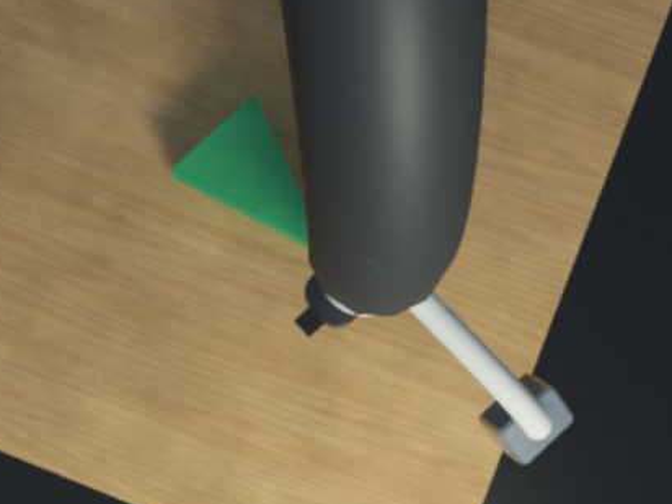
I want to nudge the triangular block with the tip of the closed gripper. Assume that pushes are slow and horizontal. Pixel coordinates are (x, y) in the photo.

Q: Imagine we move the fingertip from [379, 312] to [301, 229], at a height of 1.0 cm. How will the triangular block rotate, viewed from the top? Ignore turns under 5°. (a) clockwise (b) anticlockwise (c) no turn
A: c
